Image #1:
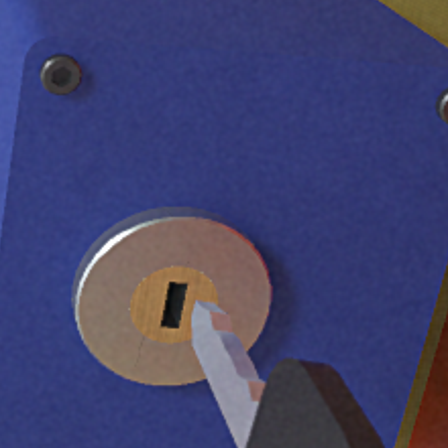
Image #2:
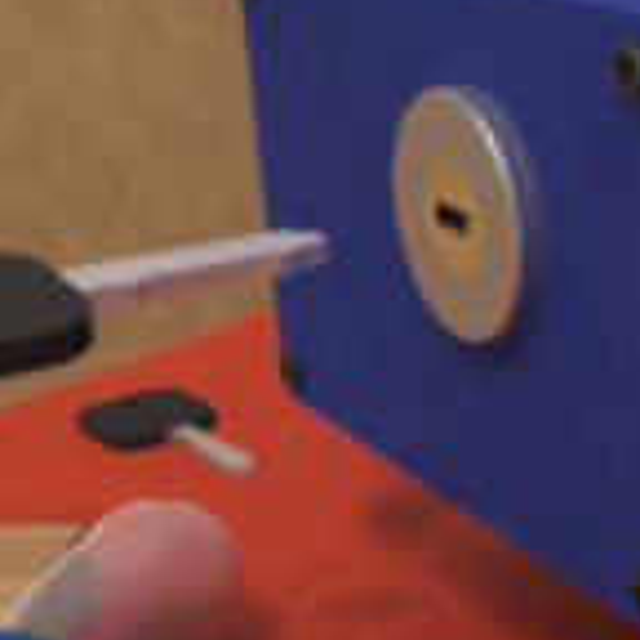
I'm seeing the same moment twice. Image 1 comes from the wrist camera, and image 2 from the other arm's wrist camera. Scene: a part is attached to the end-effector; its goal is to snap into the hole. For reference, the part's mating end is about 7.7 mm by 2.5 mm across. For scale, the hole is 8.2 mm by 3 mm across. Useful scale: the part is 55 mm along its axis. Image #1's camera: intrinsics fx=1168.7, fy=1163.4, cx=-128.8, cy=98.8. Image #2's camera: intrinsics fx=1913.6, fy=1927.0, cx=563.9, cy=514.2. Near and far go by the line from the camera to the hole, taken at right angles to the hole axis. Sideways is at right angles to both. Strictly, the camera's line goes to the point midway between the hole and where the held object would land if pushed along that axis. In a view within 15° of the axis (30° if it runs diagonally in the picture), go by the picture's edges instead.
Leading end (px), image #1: (203, 309)
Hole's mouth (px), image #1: (174, 305)
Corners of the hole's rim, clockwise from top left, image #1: (168, 281), (188, 283), (179, 328), (159, 327)
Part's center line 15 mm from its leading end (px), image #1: (232, 369)
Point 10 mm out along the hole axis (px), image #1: (190, 340)
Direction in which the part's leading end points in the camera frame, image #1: [0.03, -0.32, 0.95]
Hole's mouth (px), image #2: (452, 218)
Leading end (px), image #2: (322, 247)
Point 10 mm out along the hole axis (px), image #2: (377, 234)
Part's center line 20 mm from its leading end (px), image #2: (148, 280)
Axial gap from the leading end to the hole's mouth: 22.9 mm
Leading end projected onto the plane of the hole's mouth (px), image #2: (504, 209)
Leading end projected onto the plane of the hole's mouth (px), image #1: (164, 230)
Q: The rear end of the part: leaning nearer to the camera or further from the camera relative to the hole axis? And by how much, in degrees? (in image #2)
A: 2° nearer
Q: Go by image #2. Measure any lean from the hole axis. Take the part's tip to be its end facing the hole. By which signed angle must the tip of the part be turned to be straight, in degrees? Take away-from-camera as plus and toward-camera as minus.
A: -2°
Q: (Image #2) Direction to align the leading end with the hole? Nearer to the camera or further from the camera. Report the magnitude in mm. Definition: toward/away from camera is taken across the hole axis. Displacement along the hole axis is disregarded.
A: 13.2 mm further
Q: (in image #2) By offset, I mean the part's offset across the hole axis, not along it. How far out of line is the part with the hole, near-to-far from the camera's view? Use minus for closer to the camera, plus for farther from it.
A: -13.2 mm
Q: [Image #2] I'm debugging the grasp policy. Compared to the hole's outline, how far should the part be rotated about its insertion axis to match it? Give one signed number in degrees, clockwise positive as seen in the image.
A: -4°
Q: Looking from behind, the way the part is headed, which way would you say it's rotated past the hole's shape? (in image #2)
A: Clockwise.
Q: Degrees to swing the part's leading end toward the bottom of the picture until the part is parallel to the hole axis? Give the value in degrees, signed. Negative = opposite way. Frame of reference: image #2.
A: -1
